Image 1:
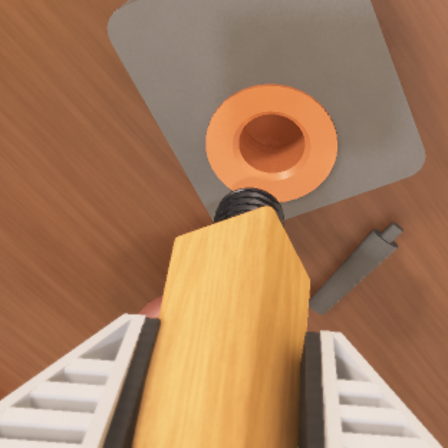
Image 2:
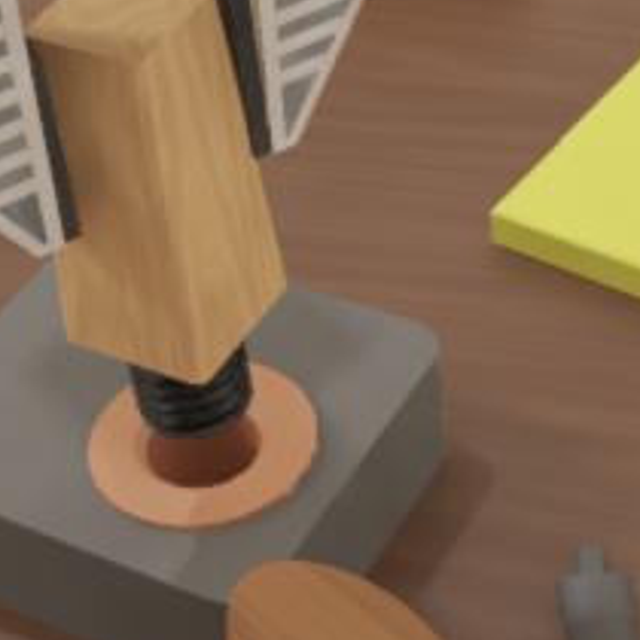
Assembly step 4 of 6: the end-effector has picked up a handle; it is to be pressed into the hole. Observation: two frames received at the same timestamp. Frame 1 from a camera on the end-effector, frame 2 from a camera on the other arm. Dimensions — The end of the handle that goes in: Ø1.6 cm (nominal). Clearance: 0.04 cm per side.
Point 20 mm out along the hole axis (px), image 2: (182, 336)
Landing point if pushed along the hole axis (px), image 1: (255, 176)
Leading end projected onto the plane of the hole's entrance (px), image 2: (212, 486)
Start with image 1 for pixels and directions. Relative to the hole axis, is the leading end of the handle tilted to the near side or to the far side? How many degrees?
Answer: 0°
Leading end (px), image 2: (195, 400)
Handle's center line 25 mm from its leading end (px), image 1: (239, 292)
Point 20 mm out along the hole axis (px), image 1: (267, 190)
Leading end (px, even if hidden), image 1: (250, 215)
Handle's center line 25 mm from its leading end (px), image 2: (167, 259)
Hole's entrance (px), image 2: (202, 438)
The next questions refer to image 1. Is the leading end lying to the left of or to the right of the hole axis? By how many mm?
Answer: Left, 3 mm
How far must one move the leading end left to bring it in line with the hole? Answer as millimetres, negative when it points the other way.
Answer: -3
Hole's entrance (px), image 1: (271, 147)
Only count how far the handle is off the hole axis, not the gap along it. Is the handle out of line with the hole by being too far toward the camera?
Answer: No
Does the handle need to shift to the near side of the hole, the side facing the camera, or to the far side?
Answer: near
